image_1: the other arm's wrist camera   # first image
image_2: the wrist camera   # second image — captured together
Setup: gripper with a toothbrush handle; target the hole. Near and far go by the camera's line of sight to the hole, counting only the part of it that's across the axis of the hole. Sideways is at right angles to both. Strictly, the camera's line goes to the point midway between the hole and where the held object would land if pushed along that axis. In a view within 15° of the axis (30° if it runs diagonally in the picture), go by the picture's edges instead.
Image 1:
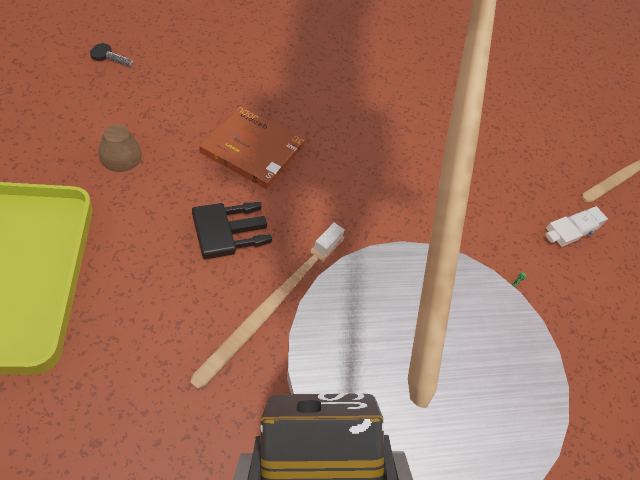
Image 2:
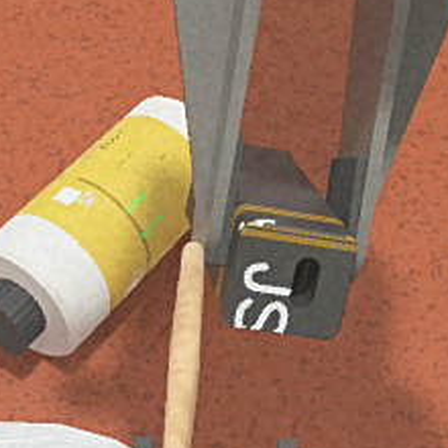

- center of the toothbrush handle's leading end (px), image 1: (418, 402)
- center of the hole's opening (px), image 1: (309, 406)
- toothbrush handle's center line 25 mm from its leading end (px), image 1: (437, 287)
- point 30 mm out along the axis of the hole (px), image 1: (307, 266)
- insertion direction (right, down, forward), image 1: [0.01, 1.00, -0.04]
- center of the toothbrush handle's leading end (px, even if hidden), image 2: (193, 261)
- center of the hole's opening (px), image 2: (304, 282)
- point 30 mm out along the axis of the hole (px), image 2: (341, 346)
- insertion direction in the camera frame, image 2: [-0.16, -0.15, 0.97]
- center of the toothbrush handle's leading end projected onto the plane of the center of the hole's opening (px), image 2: (193, 260)
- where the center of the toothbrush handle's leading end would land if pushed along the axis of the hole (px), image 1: (418, 406)
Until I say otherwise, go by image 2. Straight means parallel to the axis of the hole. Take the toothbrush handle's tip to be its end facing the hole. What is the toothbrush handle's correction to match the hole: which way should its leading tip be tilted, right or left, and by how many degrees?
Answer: Left, 5 degrees
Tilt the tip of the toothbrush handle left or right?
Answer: Left
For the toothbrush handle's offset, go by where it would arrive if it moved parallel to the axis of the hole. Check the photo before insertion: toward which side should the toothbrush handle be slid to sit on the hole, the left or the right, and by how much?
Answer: The right, 18.3 mm
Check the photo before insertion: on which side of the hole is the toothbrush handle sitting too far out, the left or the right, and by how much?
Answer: The left, 18.3 mm
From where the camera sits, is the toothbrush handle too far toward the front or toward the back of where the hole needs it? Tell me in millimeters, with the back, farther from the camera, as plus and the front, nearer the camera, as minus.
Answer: -14.5 mm
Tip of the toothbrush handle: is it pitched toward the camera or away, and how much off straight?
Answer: Away, 9°
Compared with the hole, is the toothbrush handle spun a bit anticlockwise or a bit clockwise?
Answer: anticlockwise
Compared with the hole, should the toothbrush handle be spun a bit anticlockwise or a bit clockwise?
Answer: clockwise
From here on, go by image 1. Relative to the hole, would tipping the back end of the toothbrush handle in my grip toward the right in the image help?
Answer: No
